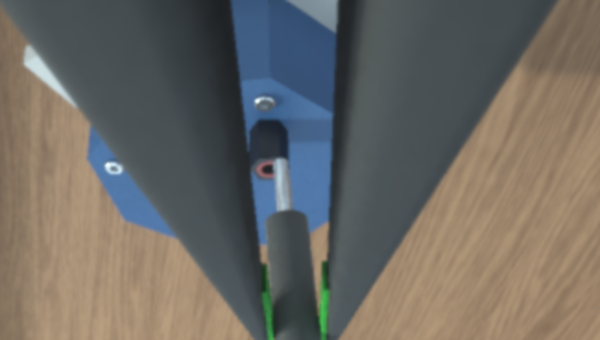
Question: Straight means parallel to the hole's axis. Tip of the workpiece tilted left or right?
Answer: Left
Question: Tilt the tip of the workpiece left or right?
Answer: Right
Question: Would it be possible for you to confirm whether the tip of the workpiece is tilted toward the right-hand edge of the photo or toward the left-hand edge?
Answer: It is tilted toward the left-hand edge.
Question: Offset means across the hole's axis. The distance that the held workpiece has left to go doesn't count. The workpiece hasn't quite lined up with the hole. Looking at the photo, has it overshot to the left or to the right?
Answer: It has overshot to the right.
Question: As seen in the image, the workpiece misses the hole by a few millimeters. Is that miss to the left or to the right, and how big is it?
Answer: To the right, 3.0 mm
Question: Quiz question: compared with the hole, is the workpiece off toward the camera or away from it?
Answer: Toward it
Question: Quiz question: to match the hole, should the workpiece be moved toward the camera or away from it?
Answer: Away from it
